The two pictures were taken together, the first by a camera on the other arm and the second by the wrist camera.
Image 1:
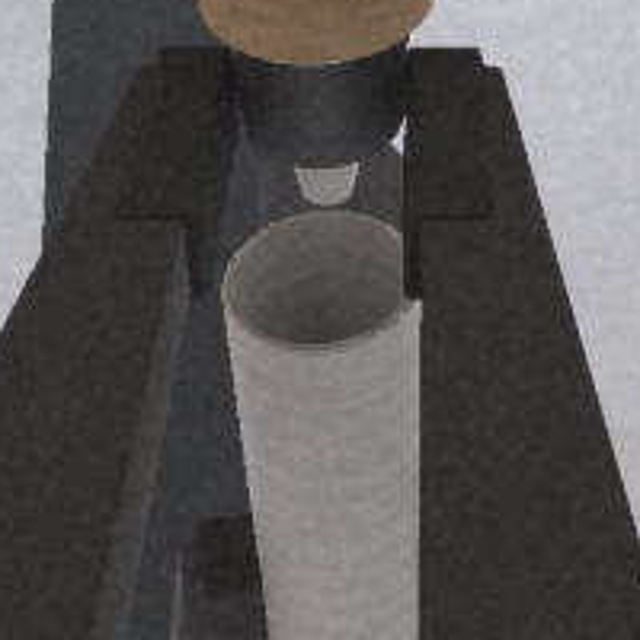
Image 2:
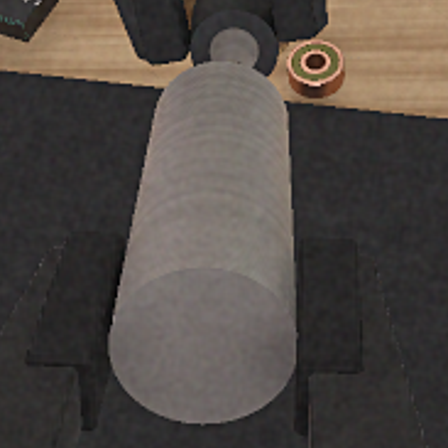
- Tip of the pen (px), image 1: (327, 186)
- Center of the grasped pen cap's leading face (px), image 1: (321, 276)
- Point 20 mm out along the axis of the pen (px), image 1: (336, 350)
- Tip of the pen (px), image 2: (231, 74)
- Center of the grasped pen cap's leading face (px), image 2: (221, 121)
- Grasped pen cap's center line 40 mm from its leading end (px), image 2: (208, 295)
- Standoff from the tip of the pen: 12 mm
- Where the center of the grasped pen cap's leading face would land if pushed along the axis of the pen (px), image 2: (226, 82)
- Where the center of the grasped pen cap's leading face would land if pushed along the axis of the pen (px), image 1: (316, 176)

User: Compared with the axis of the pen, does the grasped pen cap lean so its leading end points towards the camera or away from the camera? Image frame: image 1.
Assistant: Away

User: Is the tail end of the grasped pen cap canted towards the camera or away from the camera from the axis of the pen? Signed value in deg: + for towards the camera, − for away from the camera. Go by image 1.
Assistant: 2

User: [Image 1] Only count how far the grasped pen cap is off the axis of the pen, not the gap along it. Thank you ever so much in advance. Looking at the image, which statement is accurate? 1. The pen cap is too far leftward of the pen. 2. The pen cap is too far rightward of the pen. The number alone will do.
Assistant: 1

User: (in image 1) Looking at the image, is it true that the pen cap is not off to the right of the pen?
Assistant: Yes

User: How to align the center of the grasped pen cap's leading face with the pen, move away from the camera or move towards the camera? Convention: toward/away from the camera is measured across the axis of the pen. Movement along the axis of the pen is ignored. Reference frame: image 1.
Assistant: Towards

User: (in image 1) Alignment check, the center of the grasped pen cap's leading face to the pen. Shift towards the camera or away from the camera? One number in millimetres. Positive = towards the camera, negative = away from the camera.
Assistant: 1

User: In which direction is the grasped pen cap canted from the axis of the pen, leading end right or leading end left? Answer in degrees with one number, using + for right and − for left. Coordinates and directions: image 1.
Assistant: -2

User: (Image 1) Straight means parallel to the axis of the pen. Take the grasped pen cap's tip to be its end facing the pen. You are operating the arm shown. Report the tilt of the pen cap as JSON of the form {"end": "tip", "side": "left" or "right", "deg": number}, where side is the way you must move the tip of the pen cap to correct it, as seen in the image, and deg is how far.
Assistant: {"end": "tip", "side": "right", "deg": 2}
